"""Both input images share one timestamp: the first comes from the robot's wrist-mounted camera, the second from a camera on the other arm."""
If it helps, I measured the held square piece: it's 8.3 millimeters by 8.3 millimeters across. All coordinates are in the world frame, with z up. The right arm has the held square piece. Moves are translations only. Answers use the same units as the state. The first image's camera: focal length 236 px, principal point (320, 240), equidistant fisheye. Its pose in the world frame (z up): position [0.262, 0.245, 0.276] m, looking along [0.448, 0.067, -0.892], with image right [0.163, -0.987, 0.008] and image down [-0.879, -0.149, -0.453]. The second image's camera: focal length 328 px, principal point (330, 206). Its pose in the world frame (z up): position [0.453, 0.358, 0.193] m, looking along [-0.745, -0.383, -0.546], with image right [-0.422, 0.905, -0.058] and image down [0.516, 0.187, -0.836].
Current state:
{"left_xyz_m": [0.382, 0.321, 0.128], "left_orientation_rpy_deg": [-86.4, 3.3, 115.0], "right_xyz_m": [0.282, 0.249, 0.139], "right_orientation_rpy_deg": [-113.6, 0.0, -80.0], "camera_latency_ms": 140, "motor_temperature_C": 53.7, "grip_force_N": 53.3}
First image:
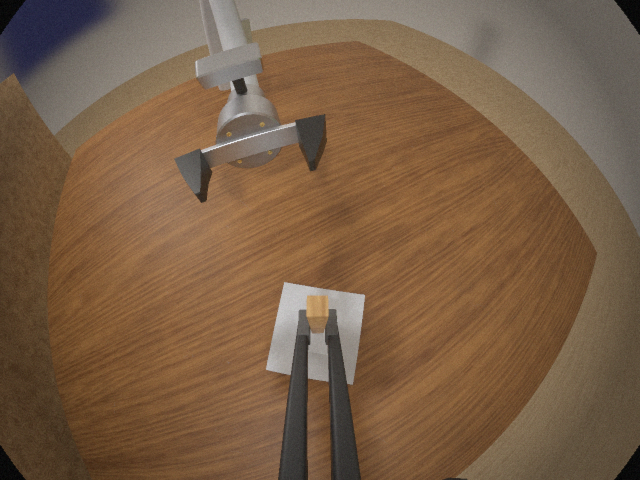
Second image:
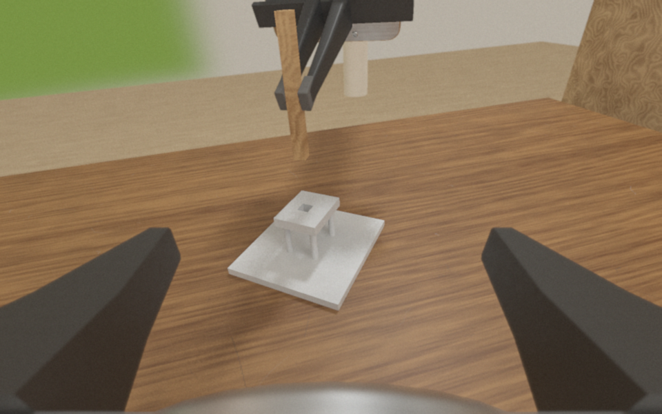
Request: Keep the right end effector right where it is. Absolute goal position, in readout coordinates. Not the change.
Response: [0.282, 0.249, 0.139]
